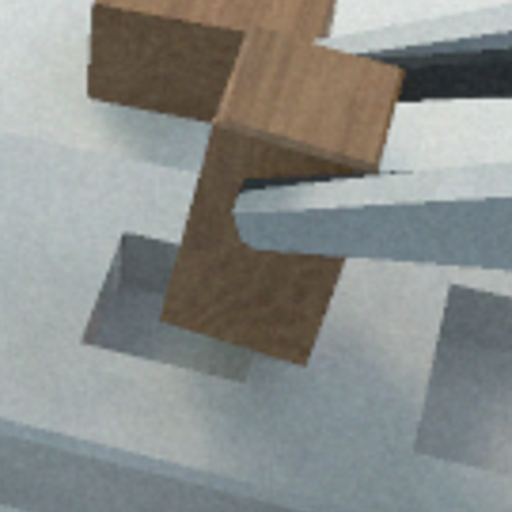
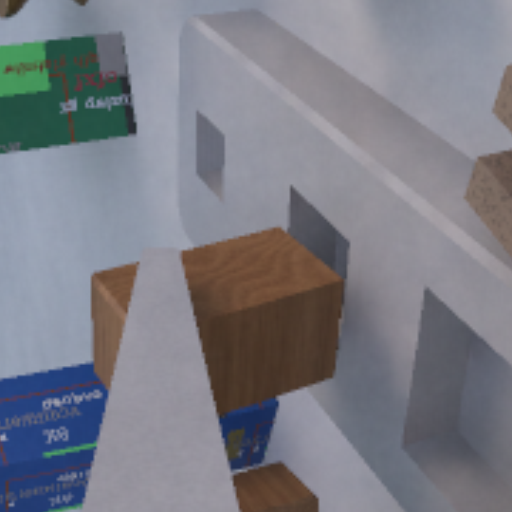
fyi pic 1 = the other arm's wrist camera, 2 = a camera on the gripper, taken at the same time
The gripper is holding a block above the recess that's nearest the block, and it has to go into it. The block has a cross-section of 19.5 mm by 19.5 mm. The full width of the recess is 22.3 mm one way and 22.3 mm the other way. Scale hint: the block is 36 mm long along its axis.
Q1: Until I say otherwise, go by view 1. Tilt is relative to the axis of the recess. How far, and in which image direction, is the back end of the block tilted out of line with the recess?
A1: 6.0° to the right
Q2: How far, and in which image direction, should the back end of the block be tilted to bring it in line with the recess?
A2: 6.0° to the left
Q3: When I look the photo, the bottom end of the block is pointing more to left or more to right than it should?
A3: left
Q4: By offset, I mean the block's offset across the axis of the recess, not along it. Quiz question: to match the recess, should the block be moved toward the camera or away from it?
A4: Away from it
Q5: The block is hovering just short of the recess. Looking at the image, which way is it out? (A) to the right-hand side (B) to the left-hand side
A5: A
